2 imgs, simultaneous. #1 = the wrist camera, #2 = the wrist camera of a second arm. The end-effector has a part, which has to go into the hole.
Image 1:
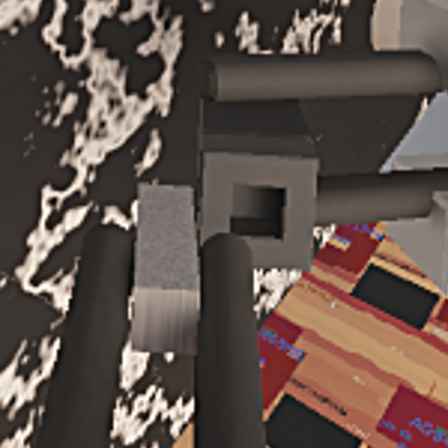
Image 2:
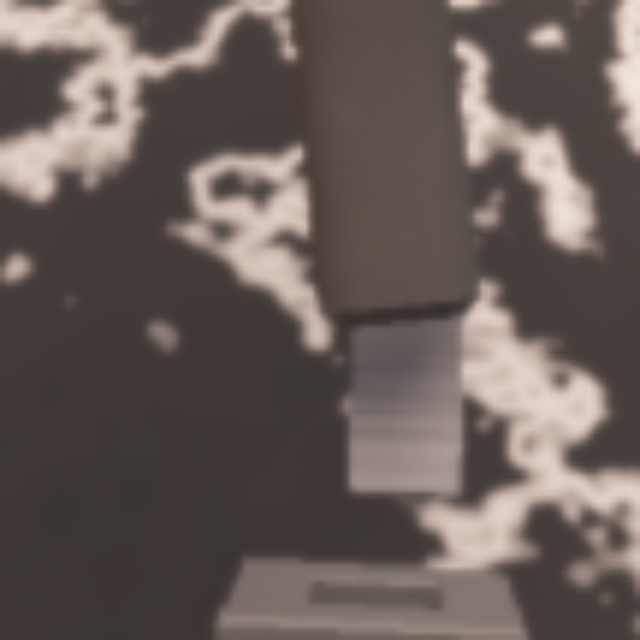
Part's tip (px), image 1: (163, 210)
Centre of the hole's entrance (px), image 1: (256, 212)
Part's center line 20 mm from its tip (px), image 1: (164, 297)
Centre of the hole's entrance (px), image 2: (373, 591)
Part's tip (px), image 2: (405, 481)
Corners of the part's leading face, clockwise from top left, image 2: (354, 469), (458, 472), (459, 494), (348, 490)
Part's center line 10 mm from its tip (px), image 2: (408, 337)
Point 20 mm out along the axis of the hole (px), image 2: (387, 262)
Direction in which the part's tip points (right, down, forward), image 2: [-0.03, 1.00, -0.05]
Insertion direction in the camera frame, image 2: [-0.04, 0.99, -0.10]
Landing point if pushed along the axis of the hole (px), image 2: (402, 550)
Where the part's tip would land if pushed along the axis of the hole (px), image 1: (165, 195)

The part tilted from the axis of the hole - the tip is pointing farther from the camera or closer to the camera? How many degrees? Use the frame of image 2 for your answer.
Farther, 3 degrees

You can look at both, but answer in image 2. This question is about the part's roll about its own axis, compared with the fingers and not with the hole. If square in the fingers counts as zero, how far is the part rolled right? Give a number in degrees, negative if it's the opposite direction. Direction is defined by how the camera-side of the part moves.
0

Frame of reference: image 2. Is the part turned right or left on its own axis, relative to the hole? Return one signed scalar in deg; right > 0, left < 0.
-2

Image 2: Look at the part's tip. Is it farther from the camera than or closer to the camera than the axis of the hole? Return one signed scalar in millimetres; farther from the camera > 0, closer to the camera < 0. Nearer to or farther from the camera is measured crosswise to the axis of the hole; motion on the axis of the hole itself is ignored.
13.9

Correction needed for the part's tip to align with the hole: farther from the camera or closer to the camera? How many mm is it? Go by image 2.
Closer, 13.9 mm

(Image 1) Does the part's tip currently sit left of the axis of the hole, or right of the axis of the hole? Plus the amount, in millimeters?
Left, 13.7 mm

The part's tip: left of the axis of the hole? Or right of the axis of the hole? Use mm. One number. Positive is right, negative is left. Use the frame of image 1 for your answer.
-13.7
